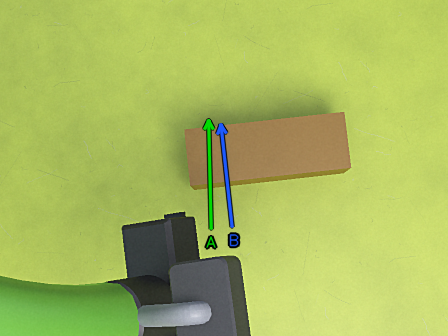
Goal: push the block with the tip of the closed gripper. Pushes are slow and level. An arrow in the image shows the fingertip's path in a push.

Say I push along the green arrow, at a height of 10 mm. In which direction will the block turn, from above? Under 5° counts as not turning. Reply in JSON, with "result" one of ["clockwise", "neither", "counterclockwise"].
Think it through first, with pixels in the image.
The push goes from (211, 228) to (208, 120).
In the image, it goes mostly up.
The center of mass is at (266, 152).
The push's line passes left of the center of mass.
Pushing up, left of the center of mass, turns it clockwise.
Answer: {"result": "clockwise"}
